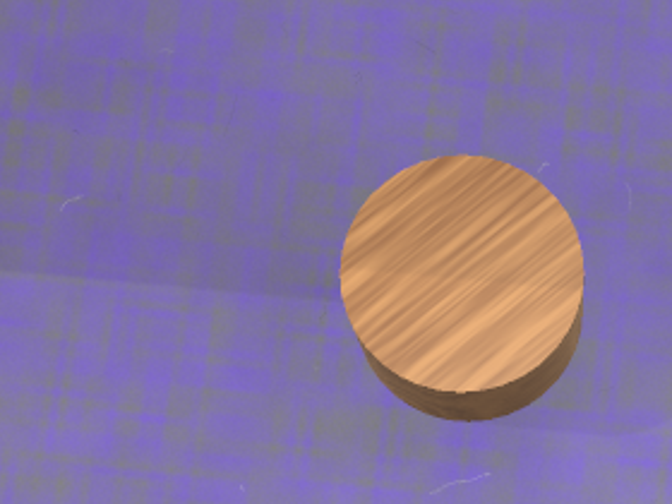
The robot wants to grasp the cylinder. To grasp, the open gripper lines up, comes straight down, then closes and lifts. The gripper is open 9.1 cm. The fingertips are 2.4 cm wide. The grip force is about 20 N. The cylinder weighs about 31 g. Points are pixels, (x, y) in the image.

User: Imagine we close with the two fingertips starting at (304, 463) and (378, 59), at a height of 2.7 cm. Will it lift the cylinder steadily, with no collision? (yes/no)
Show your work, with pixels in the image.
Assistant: Way in: clear.
Between the pads: nothing. They close 0.3 cm short of it.
Answer: no
